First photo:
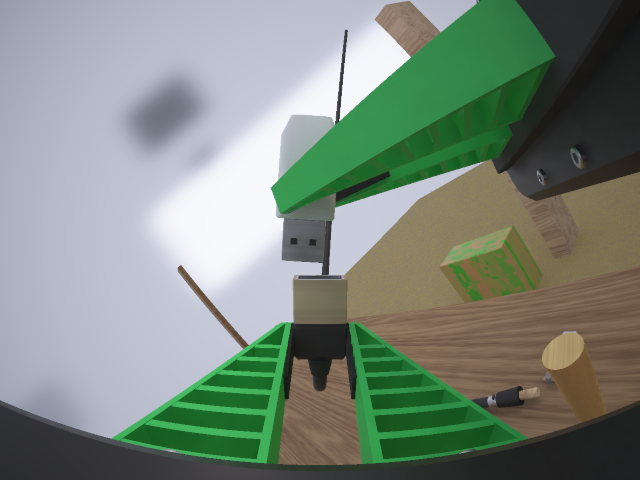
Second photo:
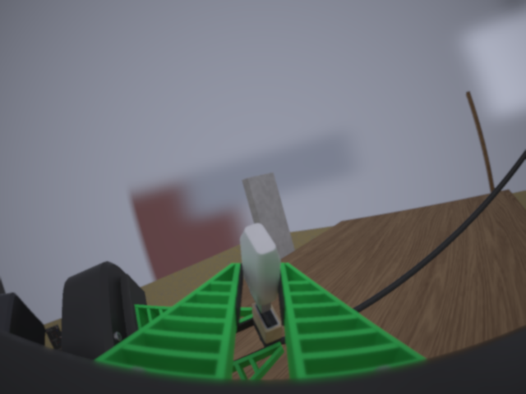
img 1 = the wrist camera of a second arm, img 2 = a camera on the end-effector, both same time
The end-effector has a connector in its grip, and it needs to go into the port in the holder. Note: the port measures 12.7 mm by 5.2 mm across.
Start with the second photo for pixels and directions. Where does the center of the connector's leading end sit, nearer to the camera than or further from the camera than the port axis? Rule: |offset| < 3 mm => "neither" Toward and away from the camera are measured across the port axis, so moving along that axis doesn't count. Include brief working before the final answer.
The second photo: tip at [260, 300], port at [266, 314]
The first photo: tip at [302, 260], port at [320, 277]
Let g be the gap along the axis, d the offset away from the second photo's camera, and s the offset to the right in the second photo
s ≈ -2.5 mm
In the second photo it looks 6.2 mm out along the axis: 0.46 g + 0.89 d + 0.02 s = 6.2
In the first photo it looks 4.8 mm out along the axis: 0.98 g + 0.07 d + 0.18 s = 4.8
Solving: g = 5.0 mm, d = 4.4 mm
Final answer: Further
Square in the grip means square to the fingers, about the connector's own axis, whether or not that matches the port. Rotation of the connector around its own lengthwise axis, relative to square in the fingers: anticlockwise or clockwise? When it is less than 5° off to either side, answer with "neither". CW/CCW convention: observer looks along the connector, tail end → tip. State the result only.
Anticlockwise
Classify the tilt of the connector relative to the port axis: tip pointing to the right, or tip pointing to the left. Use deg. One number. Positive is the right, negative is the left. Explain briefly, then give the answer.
Tip at [260, 300]
30 mm back along its center line: [259, 260]
If it were straight, that would be at [257, 256]
The difference has a component of 2.4 px to the right
At about 2.96 px/mm, that's 2.4 / 2.96 = 0.8 mm
Its tail end leans asin(0.8 / 30) = 2° that way, so its tip points to the left
Final answer: -2
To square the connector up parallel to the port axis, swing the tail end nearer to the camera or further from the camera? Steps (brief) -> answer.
Tip at [260, 300]
30 mm back along its center line: [259, 260]
If it were straight, that would be at [257, 256]
The difference has a component of 4.0 px nearer to the camera
At about 2.29 px/mm, that's 4.0 / 2.29 = 1.7 mm
Its tail end leans asin(1.7 / 30) = 3° that way, so its tip points further from the camera
Final answer: Further
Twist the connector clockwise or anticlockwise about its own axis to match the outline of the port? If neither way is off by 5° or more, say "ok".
ok
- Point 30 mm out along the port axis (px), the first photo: [320, 174]
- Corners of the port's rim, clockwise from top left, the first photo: [298, 275], [341, 275], [342, 279], [297, 279]
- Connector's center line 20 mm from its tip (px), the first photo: [306, 191]
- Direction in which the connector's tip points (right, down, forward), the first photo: [-0.06, 0.99, 0.08]
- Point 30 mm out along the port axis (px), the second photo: [265, 274]
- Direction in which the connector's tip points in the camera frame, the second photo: [-0.01, 0.74, 0.67]
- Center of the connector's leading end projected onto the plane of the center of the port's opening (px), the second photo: [260, 305]
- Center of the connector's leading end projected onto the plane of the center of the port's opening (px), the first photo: [302, 277]
